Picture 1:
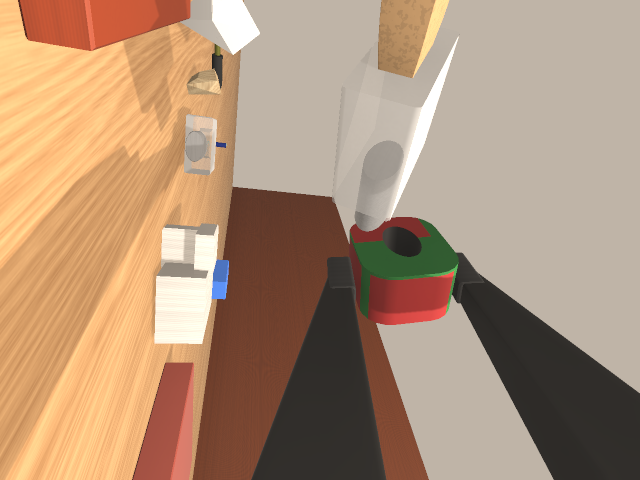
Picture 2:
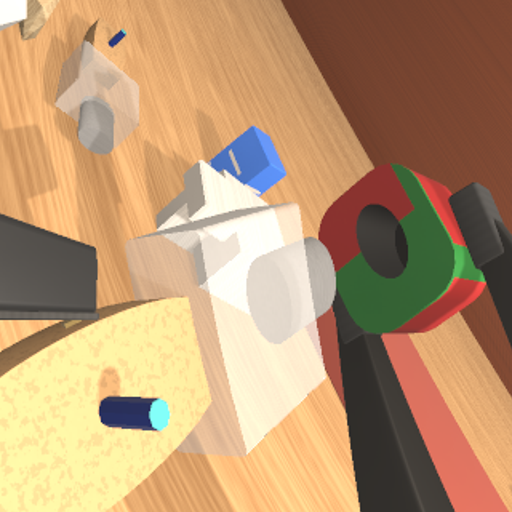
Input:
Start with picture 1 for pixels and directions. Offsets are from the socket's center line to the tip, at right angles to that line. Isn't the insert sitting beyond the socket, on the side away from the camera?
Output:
No

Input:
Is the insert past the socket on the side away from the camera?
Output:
No

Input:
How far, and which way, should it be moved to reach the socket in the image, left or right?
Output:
9 mm right

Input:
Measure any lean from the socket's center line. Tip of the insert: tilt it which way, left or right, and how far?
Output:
7.3° to the right

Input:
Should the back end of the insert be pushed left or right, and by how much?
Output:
Left, 7.3°

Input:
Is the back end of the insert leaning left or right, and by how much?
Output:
Right, 7.3°

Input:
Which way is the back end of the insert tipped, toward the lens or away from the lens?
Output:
Toward the lens

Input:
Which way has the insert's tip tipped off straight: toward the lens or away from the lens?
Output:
Away from the lens, by 20.3°.

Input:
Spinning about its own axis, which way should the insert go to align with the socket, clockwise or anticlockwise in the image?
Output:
It should go anticlockwise.

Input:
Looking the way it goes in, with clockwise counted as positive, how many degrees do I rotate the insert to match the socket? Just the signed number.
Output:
-31.8

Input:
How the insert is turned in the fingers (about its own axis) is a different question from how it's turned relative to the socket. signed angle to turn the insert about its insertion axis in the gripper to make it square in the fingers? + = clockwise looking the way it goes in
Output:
+1.9°

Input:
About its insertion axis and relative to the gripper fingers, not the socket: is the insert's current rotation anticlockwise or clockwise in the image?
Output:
anticlockwise
